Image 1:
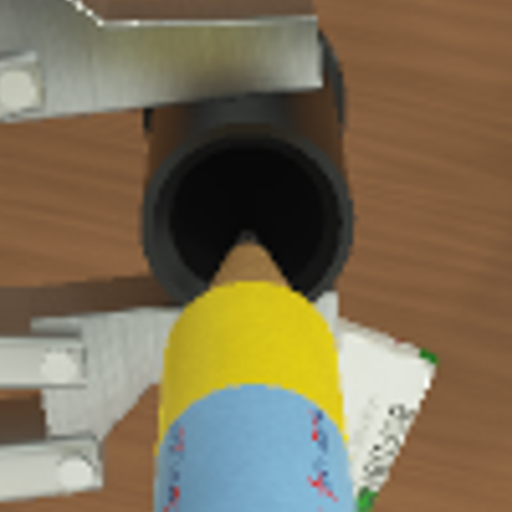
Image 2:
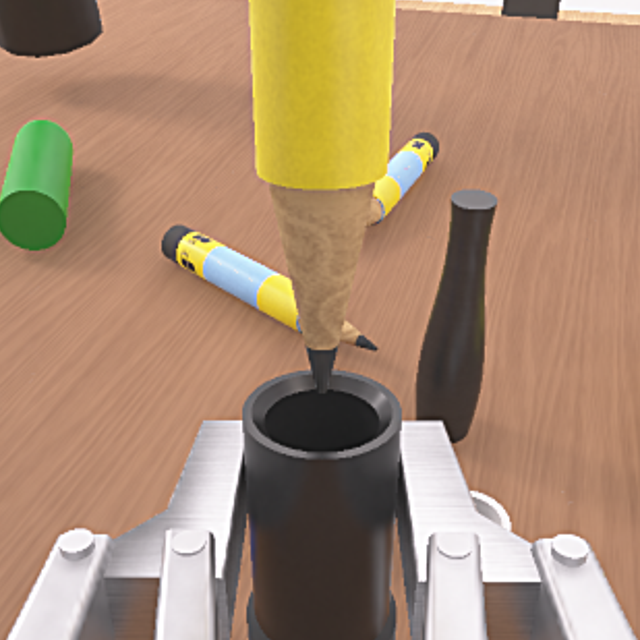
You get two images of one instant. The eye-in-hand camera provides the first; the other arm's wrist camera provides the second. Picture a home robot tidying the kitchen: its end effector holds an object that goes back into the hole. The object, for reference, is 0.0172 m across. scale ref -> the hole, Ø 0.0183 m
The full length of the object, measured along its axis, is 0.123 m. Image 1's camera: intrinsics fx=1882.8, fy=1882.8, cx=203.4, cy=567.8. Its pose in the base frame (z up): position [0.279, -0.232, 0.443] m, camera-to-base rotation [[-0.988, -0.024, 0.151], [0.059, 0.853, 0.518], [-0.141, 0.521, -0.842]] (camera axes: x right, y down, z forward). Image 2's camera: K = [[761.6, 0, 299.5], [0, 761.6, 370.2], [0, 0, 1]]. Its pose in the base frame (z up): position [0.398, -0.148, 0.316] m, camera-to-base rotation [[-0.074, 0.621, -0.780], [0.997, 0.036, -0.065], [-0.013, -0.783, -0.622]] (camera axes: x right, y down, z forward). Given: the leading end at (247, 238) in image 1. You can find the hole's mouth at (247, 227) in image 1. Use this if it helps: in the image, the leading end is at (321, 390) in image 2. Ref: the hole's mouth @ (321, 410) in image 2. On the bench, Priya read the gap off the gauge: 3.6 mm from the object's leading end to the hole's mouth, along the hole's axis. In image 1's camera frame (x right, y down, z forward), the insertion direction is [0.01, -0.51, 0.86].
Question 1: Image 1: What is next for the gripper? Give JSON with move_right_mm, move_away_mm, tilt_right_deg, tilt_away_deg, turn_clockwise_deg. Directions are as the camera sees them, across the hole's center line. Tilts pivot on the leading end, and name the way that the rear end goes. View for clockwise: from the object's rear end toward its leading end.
{"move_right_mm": 0.0, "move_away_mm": 0.0, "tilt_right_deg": 0, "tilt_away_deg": 0, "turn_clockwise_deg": 0}
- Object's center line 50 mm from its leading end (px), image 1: (252, 433)
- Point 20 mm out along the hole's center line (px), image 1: (248, 293)
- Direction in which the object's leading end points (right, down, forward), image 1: [0.01, -0.51, 0.86]
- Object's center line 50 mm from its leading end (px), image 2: (322, 40)
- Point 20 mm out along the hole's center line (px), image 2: (321, 293)
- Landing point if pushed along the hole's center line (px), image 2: (321, 410)
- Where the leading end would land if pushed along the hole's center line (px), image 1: (247, 227)
